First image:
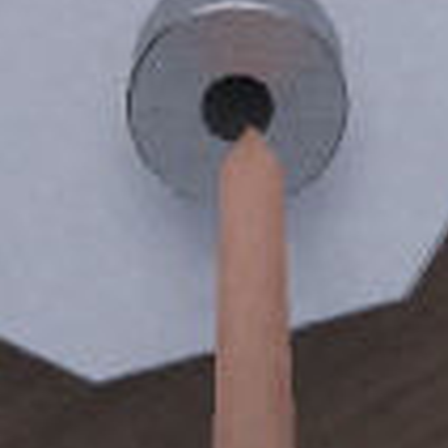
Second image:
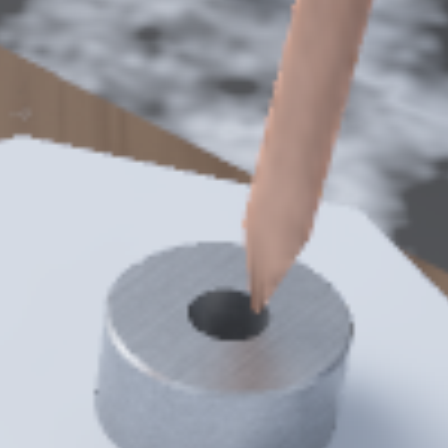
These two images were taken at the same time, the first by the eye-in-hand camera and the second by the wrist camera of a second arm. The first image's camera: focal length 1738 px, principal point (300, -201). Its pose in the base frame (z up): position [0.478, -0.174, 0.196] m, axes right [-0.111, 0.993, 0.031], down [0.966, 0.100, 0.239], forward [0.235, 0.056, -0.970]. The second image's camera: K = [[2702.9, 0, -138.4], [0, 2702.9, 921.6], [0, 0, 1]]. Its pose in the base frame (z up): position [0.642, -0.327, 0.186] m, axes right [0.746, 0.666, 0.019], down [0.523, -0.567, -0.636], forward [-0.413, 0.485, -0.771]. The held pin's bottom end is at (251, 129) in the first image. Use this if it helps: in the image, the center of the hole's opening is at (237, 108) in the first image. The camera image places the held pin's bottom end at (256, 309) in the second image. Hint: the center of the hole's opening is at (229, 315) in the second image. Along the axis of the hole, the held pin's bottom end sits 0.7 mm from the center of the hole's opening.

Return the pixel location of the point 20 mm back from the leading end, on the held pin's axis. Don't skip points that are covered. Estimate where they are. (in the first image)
(252, 248)
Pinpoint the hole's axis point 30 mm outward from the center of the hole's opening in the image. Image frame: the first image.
(235, 269)
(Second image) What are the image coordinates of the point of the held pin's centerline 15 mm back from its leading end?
(293, 161)
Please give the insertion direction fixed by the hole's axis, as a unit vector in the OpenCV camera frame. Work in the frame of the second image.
[-0.02, 0.64, 0.77]
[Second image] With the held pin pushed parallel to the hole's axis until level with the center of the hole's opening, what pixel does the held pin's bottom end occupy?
(255, 315)
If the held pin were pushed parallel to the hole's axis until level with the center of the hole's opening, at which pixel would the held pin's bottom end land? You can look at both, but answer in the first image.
(251, 126)
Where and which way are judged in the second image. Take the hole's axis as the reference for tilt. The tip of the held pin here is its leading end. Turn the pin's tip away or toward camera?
toward
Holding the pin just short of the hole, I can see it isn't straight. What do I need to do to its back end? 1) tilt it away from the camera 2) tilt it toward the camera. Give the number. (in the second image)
1
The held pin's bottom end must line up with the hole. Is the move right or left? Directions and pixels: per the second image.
Left
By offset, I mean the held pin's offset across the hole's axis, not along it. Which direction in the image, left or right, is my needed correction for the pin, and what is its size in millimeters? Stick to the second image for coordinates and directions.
Left, 2 mm
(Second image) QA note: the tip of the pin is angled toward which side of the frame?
Left
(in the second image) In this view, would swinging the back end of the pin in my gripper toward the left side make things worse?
No
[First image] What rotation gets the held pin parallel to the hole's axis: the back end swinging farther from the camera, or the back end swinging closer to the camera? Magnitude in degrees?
4° closer
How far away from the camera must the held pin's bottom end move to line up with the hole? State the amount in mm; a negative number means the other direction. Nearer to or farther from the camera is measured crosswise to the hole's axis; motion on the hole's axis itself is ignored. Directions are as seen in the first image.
-2
